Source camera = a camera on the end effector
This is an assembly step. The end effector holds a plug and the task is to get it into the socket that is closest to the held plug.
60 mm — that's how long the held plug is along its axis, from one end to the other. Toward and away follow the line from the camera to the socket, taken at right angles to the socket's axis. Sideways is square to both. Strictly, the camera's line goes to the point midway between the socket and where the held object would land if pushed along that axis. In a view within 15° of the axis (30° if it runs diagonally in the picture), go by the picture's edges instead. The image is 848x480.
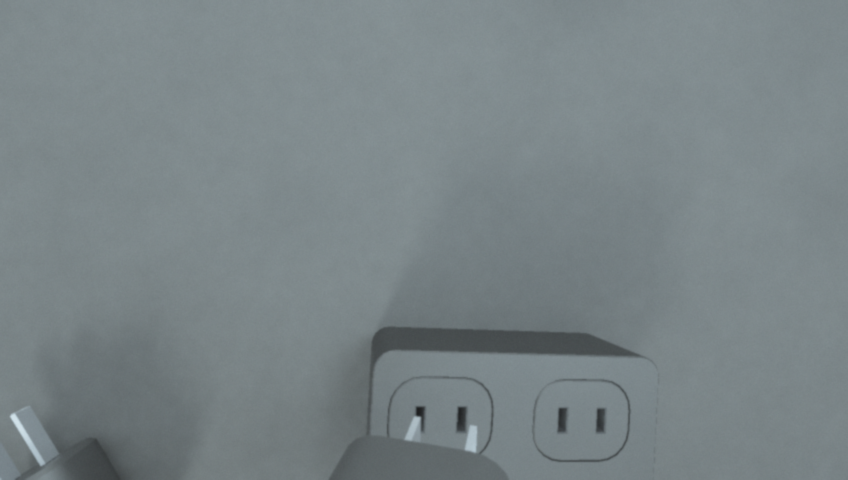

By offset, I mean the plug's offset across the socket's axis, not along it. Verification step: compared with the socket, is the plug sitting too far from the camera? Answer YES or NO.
NO
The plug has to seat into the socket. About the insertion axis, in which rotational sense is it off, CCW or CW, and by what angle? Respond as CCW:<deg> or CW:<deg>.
CCW:2
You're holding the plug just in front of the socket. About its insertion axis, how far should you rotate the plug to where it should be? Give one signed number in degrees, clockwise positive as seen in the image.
+2°
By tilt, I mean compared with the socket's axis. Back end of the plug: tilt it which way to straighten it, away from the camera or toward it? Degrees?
Toward the camera, 6°
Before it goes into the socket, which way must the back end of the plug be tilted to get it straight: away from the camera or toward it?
The back end must be tilted 6° toward the camera.
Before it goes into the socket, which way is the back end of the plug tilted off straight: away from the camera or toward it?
The back end is tilted 6° away from the camera.
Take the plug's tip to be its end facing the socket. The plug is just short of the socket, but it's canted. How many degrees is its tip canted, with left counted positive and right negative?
-25°
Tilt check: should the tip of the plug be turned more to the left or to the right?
left
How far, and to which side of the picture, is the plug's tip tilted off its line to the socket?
25° to the right
